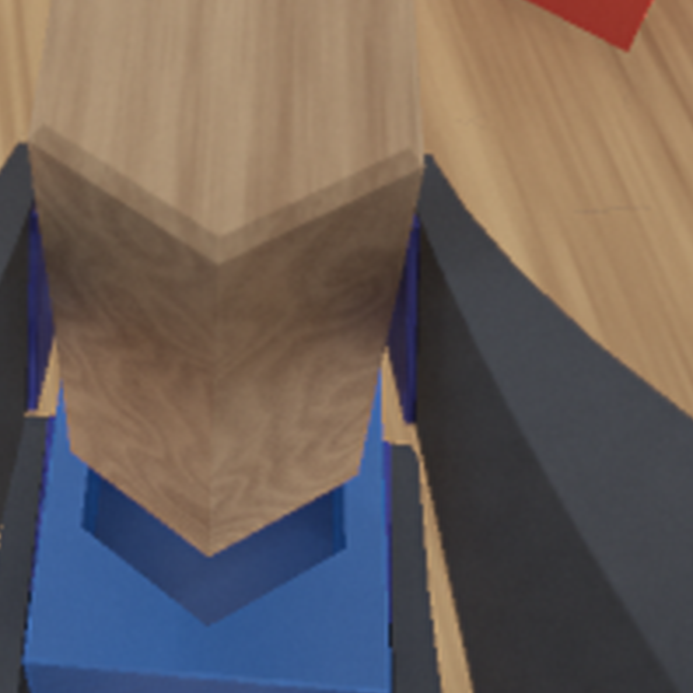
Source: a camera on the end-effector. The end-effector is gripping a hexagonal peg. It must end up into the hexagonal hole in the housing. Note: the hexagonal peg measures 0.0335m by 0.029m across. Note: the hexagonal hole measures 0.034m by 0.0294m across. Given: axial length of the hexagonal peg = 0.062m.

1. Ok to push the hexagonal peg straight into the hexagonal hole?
Yes. It's lined up and straight, so guide it straight in.
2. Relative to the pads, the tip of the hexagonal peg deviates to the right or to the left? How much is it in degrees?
0°
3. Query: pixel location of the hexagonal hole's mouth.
(216, 455)
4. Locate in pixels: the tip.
(217, 382)
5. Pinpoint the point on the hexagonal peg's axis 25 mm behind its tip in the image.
(221, 271)
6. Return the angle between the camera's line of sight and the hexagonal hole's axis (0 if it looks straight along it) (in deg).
20°
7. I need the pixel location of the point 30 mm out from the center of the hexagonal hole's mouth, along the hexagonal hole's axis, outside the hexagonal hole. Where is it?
(221, 342)
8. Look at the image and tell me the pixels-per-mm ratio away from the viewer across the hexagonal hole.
9.3
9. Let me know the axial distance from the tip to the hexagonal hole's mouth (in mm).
20.3 mm
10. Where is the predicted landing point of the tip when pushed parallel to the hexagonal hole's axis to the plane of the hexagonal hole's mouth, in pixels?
(215, 455)
